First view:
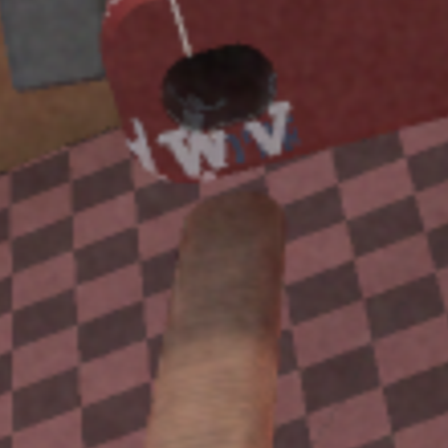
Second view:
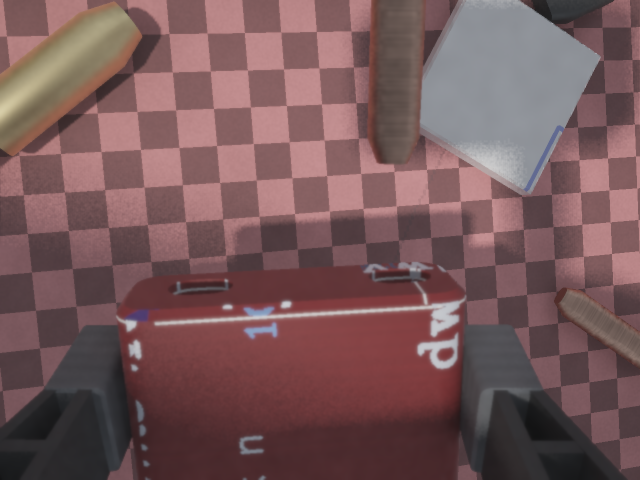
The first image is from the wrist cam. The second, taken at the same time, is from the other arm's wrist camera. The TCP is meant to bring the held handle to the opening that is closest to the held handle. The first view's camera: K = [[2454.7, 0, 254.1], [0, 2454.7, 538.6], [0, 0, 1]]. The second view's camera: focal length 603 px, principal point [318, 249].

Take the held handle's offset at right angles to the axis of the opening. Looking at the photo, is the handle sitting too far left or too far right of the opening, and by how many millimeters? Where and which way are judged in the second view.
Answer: Too far left, 1.4 mm
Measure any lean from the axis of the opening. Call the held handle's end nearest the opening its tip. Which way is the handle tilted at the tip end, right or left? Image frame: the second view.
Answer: Left
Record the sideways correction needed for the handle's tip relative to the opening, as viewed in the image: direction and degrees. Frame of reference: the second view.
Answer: Right, 2°
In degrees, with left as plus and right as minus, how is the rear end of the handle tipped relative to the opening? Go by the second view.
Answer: -2°
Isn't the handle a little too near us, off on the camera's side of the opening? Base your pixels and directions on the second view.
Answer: No
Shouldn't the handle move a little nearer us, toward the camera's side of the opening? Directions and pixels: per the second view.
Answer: Yes
